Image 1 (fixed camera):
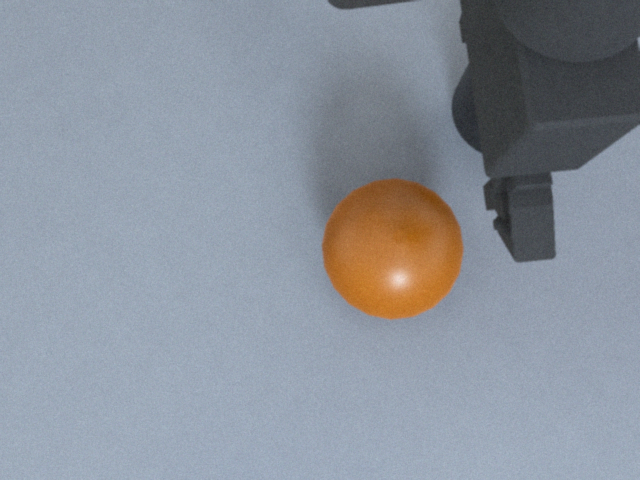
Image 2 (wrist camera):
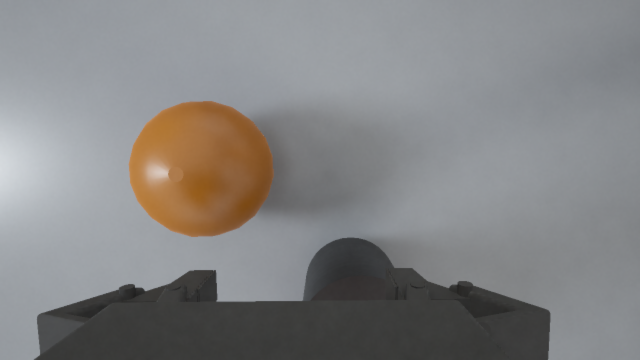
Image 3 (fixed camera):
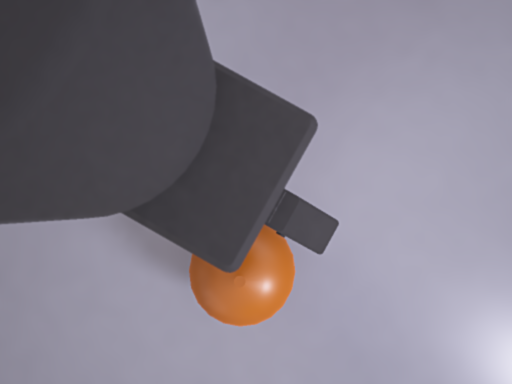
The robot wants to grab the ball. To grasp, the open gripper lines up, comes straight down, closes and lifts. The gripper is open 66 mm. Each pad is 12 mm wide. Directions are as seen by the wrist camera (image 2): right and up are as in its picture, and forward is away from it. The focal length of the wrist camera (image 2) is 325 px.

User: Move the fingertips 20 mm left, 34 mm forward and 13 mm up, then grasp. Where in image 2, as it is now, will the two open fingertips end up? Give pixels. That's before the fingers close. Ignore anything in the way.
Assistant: (198, 237) and (331, 236)

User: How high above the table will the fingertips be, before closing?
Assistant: 41 mm

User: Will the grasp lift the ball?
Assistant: No

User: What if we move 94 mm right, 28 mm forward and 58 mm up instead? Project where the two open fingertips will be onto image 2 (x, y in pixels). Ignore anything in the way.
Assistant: (432, 145) and (571, 143)

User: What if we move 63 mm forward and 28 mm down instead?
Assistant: (250, 297) and (363, 296)
